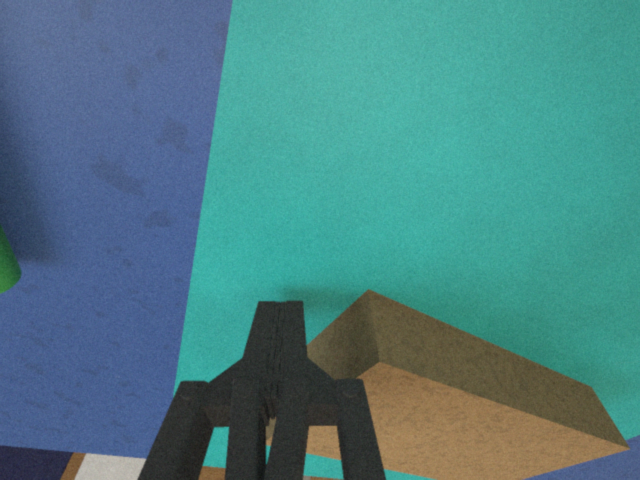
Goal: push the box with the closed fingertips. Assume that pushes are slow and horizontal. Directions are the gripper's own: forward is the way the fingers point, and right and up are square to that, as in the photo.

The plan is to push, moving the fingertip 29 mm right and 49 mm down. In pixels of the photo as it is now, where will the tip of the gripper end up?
(355, 378)

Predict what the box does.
It slides, and turns counterclockwise by about 5° (seen from above).
